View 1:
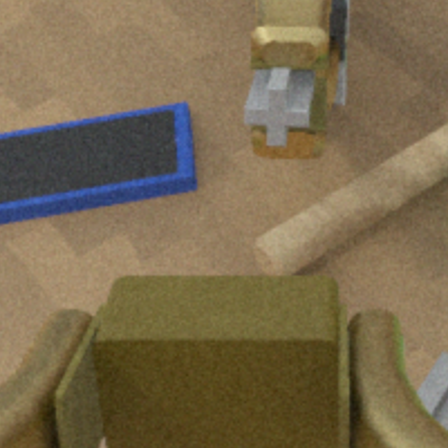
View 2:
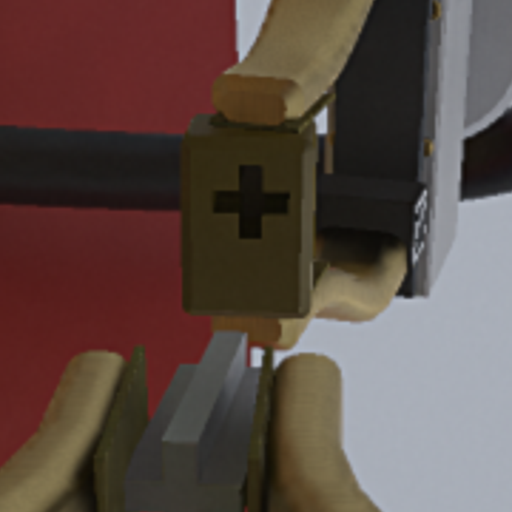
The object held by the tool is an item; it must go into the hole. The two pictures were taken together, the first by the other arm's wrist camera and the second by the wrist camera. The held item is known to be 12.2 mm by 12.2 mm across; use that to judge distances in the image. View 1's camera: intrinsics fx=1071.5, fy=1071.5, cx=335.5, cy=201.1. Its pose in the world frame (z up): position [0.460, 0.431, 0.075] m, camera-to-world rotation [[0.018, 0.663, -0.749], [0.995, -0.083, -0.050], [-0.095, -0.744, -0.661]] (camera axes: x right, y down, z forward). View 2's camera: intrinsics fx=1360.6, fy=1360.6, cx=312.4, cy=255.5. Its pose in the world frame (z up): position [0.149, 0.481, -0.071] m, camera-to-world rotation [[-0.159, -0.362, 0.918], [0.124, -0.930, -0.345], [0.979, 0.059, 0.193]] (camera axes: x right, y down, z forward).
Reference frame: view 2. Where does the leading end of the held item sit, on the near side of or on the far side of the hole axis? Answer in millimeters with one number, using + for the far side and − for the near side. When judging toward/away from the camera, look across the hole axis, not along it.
1
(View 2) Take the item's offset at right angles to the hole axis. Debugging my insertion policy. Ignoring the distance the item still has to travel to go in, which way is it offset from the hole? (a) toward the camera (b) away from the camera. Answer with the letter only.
b
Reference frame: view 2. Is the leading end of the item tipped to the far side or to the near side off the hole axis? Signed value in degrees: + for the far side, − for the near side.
1
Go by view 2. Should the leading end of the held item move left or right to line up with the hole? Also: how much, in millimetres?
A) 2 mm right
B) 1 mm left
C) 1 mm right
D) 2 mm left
D
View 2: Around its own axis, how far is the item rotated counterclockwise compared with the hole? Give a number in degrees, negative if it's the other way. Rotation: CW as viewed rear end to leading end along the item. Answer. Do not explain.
2
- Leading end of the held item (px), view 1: (276, 118)
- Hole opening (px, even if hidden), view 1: (266, 326)
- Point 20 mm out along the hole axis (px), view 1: (273, 250)
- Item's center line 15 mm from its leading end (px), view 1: (282, 91)
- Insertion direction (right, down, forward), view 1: [0.00, 0.51, -0.86]
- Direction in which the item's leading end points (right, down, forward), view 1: [-0.03, 0.44, -0.90]
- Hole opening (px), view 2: (250, 202)
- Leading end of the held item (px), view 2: (231, 378)
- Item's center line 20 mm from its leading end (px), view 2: (200, 453)
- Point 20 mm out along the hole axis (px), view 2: (241, 244)
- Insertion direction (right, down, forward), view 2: [0.03, -0.34, 0.94]
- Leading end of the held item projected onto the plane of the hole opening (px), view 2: (263, 211)
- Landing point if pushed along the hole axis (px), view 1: (255, 315)
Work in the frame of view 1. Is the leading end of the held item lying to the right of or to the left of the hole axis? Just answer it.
Left
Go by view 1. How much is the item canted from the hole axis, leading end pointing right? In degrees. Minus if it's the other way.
-2
